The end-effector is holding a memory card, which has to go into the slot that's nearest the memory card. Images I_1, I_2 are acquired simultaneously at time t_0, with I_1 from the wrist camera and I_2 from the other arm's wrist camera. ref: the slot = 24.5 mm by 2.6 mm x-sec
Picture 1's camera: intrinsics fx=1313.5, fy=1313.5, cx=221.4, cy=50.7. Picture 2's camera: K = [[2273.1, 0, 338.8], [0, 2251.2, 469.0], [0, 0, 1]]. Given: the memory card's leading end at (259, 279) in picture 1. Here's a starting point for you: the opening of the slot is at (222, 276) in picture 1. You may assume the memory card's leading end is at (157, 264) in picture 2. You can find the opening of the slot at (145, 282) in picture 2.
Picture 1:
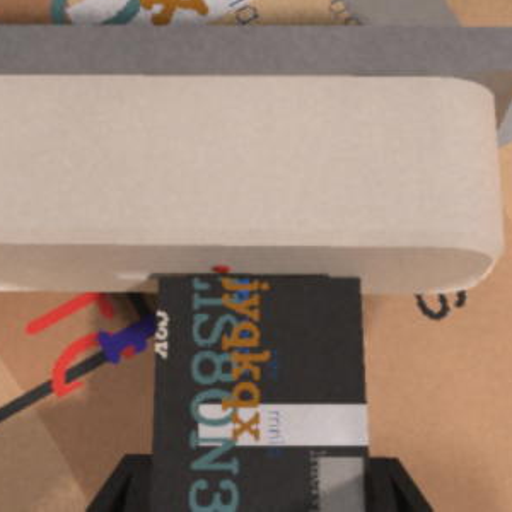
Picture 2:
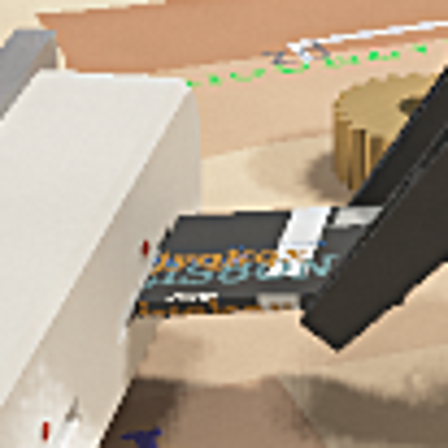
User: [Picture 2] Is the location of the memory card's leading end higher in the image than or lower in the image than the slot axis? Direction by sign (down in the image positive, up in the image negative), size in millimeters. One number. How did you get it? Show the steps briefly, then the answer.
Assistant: Leading end at (157, 264), slot at (145, 282)
Gap along the axis ≈ 0.4 mm
Pushed straight in, it lands at (154, 264)
Its miss has a component of 18.1 px up in the image
Scale that way ≈ 8.2 px/mm
Offset = 18.1 / 8.2 = 2.2 mm
Answer: -2.2
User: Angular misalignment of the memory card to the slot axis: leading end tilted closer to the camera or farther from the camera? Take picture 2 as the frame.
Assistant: farther
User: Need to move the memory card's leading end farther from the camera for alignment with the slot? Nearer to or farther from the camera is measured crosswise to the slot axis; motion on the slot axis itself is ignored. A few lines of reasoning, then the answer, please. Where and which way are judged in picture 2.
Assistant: Picture 2: leading end at (157, 264), slot at (145, 282)
Picture 1: leading end at (259, 279), slot at (222, 276)
Let g be the gap along the axis, d the offset away from picture 2's camera, and s the offset downward in picture 2
s ≈ -2.2 mm
In picture 2 it looks 1.3 mm out along the axis: 0.97 g + 0.23 d = 1.3
In picture 1 it looks 4.4 mm across the axis (right is positive): 0.9 d - 0.44 s = 4.4
Solving: g = 0.4 mm, d = 3.8 mm
Answer: no
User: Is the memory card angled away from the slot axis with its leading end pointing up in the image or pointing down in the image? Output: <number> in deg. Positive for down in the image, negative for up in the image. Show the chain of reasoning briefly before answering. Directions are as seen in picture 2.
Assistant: Leading end at (157, 264)
20 mm back along its center line: (317, 256)
If it were straight, that would be at (319, 276)
The difference has a component of 19.9 px up in the image
At about 8.26 px/mm, that's 19.9 / 8.26 = 2.4 mm
Its tail end leans asin(2.4 / 20) = 7° that way, so its leading end points down in the image
Answer: +7
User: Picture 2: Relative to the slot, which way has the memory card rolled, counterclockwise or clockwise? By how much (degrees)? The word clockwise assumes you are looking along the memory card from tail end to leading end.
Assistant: 0°
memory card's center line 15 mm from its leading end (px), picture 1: (259, 405)
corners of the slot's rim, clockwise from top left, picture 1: (119, 273), (325, 275), (324, 280), (121, 278)
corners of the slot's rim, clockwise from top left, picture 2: (168, 228), (169, 247), (121, 339), (120, 319)
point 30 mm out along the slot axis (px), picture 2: (392, 300)
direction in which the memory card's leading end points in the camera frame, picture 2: [-0.98, 0.03, 0.20]
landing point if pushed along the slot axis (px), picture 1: (259, 276)
